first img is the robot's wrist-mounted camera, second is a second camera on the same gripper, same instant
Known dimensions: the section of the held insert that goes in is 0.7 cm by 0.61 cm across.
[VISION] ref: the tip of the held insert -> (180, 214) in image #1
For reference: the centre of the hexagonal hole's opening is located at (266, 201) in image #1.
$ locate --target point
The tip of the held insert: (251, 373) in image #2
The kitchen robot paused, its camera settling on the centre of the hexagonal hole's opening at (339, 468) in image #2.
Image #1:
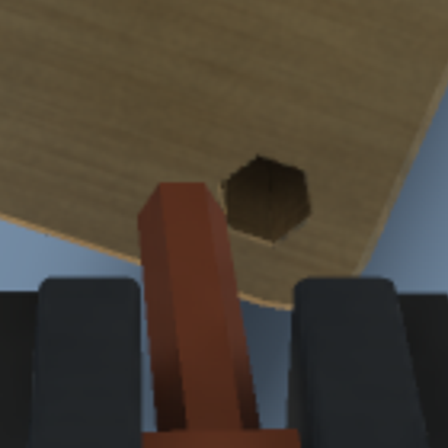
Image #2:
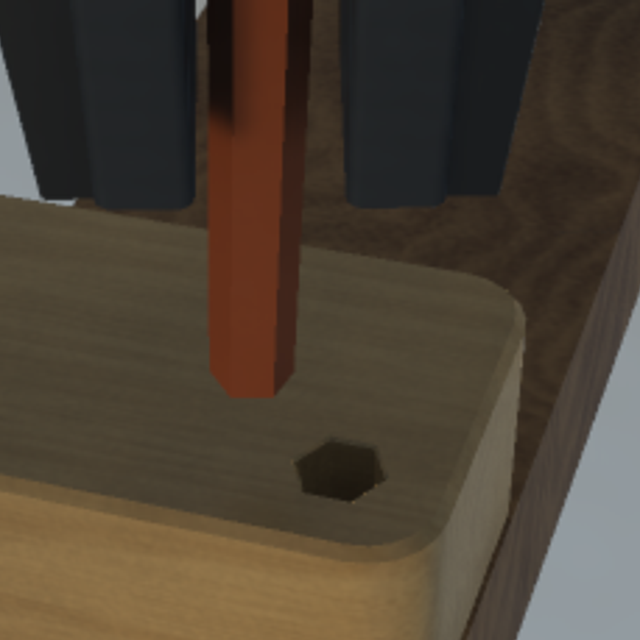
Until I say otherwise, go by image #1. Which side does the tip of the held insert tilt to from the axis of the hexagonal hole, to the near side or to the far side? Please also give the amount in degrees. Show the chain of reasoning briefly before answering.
Tip at (180, 214)
20 mm back along its center line: (198, 352)
If it were straight, that would be at (178, 330)
The difference has a component of 23.8 px to the far side
At about 12.49 px/mm, that's 23.8 / 12.49 = 1.9 mm
Its rear end leans asin(1.9 / 20) = 5° that way, so its tip points to the near side
So: 5 degrees to the near side
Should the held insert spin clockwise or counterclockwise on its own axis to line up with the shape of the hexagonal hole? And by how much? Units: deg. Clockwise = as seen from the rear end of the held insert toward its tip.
19 degrees clockwise
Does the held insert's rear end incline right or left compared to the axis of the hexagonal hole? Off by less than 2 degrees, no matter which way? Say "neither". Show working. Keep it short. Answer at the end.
Tip at (180, 214)
20 mm back along its center line: (198, 352)
If it were straight, that would be at (178, 330)
The difference has a component of 19.2 px right
At about 14.11 px/mm, that's 19.2 / 14.11 = 1.4 mm
Its rear end leans asin(1.4 / 20) = 4° that way, so its tip points left
So: right
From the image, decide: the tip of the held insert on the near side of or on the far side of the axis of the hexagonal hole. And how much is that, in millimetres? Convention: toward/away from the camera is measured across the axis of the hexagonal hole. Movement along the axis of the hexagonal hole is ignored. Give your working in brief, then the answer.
Image #1: tip at (180, 214), hexagonal hole at (266, 201)
Image #2: tip at (251, 373), hexagonal hole at (339, 468)
Let g be the gap along the axis, d the offset away from image #1's camera, and s the offset to the right in image #1
s ≈ -7.0 mm
In image #1 it looks 0.5 mm out along the axis: 0.41 g + 0.91 d + 0.05 s = 0.5
In image #2 it looks 7.7 mm out along the axis: 0.77 g - 0.64 d + 0.04 s = 7.7
Solving: g = 8.1 mm, d = -2.7 mm
So: 2.7 mm to the near side
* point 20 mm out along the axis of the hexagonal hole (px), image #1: (274, 309)
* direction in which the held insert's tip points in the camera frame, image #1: [-0.03, -0.50, 0.87]
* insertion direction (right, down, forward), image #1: [0.05, -0.41, 0.91]
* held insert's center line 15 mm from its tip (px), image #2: (255, 216)
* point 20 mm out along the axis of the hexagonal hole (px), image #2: (336, 258)
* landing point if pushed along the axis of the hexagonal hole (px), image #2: (256, 453)
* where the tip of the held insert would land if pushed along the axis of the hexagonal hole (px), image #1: (181, 173)
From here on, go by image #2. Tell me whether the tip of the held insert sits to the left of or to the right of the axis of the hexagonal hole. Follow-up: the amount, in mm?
7.1 mm left
